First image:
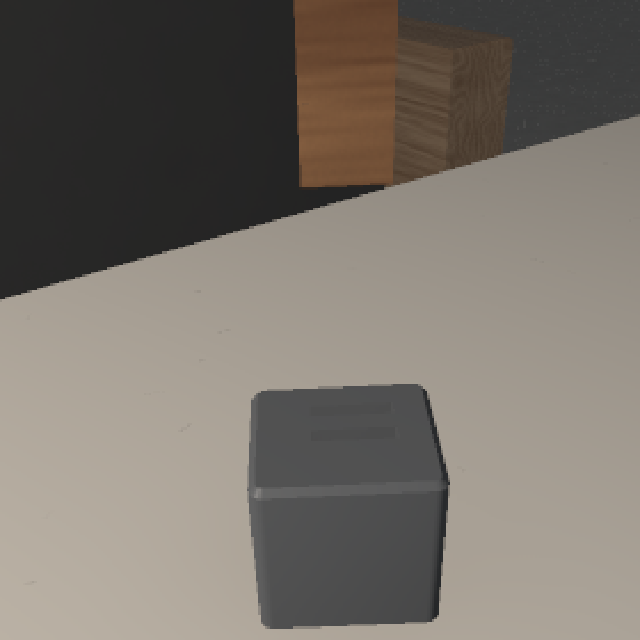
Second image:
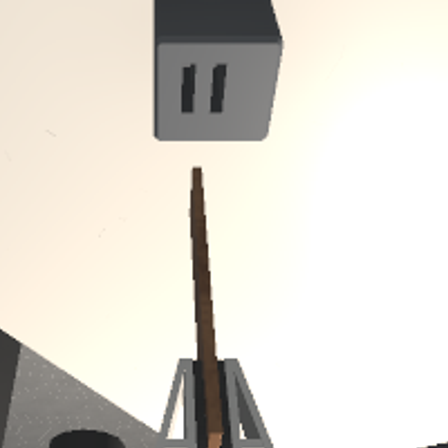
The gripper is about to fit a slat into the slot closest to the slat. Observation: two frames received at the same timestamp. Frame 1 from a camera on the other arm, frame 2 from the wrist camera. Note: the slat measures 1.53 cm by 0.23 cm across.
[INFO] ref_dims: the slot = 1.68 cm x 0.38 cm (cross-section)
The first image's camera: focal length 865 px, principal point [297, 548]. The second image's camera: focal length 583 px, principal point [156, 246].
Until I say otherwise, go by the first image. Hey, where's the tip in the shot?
[346, 184]
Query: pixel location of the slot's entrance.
[351, 409]
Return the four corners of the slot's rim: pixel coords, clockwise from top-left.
[309, 406], [392, 402], [394, 412], [309, 416]
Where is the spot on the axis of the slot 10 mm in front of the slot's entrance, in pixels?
[351, 364]
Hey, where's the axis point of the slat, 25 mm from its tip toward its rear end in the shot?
[345, 10]
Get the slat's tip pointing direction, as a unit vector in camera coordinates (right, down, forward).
[0.04, 0.76, 0.65]
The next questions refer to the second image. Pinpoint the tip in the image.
[195, 190]
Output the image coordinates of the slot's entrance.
[188, 89]
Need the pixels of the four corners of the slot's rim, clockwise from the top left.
[182, 64], [195, 64], [193, 113], [180, 113]
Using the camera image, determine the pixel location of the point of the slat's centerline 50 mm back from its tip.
[206, 366]
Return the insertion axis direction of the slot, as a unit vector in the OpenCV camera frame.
[0.00, -0.74, 0.67]
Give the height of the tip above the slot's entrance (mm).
43.7 mm
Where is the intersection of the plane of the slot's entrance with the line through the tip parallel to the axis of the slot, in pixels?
[188, 91]
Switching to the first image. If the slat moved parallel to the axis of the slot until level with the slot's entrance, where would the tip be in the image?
[348, 410]
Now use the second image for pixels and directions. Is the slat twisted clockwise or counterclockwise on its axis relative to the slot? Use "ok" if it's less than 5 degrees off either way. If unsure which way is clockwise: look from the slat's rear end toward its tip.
ok
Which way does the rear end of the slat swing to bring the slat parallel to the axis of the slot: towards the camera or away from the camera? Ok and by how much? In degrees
0 degrees
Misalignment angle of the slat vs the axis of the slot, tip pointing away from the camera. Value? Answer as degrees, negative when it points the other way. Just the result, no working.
0
